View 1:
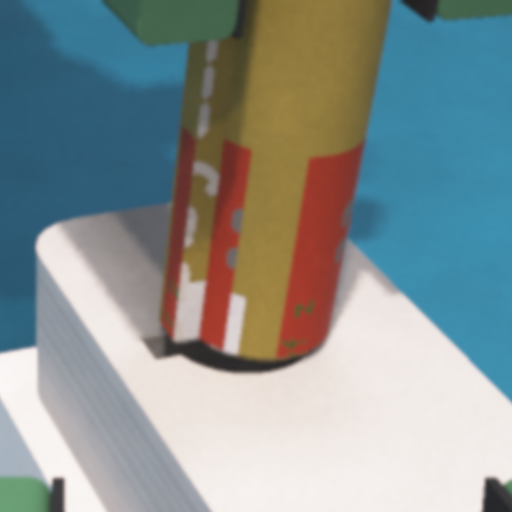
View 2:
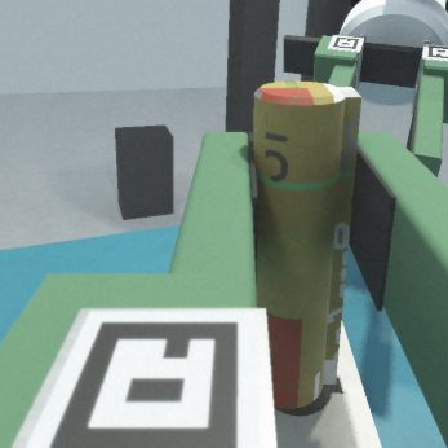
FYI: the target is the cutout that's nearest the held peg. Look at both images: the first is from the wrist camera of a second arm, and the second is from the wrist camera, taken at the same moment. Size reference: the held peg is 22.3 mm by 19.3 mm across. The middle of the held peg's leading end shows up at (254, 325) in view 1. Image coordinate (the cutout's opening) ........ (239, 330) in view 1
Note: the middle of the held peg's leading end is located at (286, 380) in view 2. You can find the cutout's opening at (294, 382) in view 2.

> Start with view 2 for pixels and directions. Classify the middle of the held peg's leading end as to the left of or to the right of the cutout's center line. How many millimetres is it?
Left, 2.0 mm
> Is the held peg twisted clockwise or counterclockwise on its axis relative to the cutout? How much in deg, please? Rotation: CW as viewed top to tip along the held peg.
0°
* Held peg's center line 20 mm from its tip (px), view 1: (276, 186)
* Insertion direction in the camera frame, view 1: [-0.02, 0.76, 0.64]
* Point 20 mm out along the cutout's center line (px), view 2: (300, 322)
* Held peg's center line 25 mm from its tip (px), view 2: (290, 303)
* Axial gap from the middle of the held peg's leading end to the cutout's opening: 0.5 mm
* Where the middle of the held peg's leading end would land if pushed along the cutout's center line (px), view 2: (286, 381)
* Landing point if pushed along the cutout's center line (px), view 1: (254, 328)
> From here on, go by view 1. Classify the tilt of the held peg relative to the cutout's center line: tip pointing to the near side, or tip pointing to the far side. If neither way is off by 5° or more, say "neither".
neither
